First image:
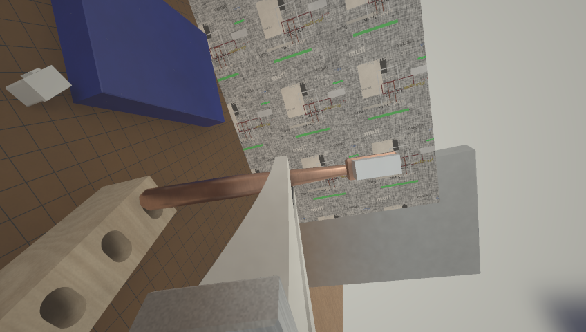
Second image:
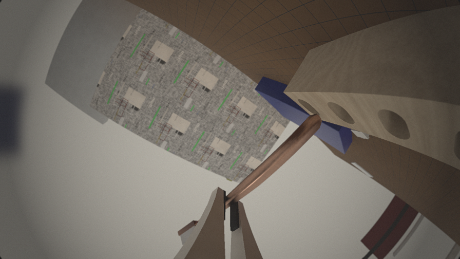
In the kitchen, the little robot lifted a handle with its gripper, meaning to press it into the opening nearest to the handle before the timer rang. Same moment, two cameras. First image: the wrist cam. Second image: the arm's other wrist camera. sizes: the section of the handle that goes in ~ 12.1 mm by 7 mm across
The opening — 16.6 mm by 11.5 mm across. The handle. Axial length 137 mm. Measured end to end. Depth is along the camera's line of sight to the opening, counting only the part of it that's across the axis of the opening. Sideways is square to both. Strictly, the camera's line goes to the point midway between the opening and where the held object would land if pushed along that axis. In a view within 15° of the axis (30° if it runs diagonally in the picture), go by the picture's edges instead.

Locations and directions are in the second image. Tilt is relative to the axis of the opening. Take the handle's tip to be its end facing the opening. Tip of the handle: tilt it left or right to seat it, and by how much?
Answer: Left by 11°
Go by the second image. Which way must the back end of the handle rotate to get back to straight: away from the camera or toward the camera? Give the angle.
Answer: Toward the camera, 2°
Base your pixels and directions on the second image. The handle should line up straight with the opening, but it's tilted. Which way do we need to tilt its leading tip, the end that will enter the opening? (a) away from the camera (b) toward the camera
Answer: a
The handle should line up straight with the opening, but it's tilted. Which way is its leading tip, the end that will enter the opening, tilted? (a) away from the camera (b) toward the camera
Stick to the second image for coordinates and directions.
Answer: b
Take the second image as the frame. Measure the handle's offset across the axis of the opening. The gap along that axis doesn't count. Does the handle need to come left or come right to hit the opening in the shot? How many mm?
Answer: Left, 8 mm
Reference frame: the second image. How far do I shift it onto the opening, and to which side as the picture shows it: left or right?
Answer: 8 mm to the left
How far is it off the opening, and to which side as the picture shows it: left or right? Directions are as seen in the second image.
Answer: 8 mm to the right
